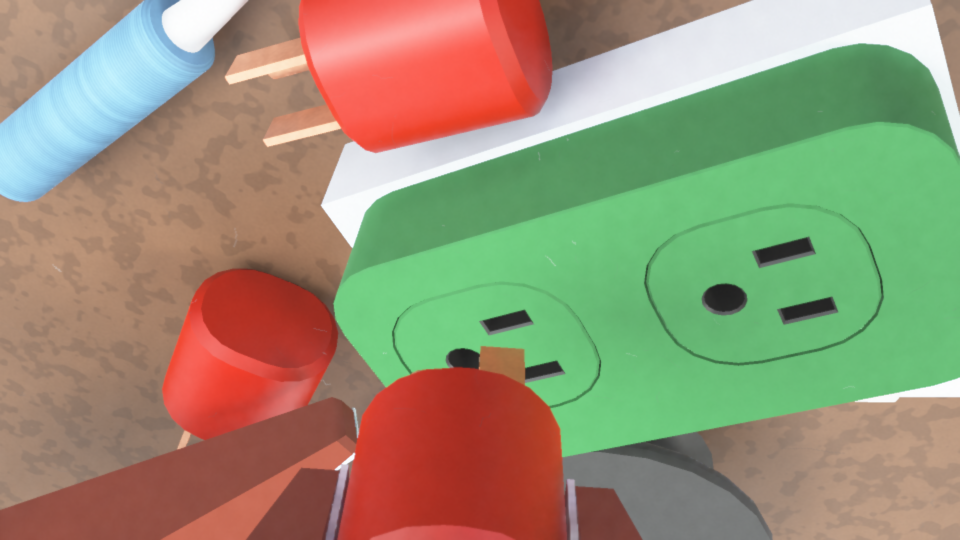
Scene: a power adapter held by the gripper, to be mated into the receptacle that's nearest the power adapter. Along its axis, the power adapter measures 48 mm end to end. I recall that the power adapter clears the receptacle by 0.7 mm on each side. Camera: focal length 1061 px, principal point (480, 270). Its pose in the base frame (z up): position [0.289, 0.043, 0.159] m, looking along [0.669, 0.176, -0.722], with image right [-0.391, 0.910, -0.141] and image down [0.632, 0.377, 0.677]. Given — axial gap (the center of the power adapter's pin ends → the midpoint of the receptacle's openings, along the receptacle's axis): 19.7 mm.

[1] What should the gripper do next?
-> Tilt the power adapter's rear end 5° left and 14° away from the camera, pivoting on its tip. Turn it 30° counterclockwise, as seen from its rear end. Move the power adapter 4 mm right and 14 mm away from the camera. Then slide it straight in.
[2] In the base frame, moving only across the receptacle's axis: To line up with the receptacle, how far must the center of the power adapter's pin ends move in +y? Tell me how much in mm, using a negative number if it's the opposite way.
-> 8
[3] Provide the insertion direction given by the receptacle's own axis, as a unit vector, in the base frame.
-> [0.00, 0.00, -1.00]
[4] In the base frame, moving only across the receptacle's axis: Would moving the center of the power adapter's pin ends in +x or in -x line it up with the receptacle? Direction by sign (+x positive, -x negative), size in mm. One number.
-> 13
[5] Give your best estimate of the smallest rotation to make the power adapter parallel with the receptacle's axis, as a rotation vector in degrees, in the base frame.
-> [1, 14, 0]
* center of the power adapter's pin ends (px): (464, 383)
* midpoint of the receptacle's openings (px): (495, 354)
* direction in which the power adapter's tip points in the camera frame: [0.03, -0.50, 0.86]
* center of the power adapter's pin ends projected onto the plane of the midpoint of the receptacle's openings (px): (482, 290)
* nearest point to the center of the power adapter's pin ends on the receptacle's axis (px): (479, 447)
